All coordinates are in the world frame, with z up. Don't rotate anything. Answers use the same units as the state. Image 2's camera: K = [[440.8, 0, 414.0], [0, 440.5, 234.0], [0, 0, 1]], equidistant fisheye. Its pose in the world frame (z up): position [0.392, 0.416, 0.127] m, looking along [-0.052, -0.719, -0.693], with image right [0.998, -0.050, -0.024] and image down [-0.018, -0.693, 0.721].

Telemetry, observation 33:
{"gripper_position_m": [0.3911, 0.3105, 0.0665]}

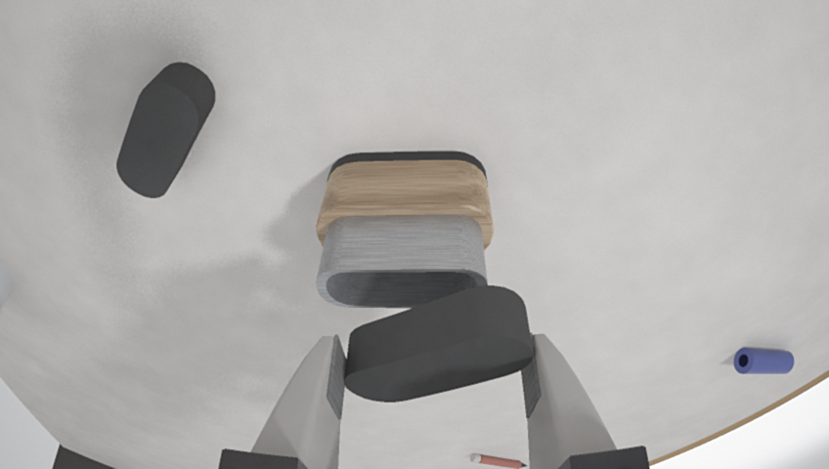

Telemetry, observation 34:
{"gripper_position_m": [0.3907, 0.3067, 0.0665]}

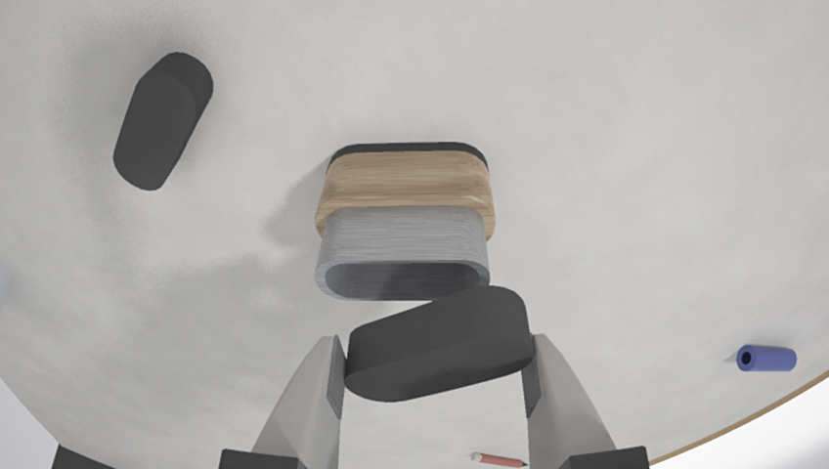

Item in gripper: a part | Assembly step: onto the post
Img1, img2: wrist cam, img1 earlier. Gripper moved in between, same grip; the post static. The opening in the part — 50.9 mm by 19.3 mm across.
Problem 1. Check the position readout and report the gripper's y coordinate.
0.3067 m
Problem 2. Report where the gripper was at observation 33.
[0.3911, 0.3105, 0.0665]
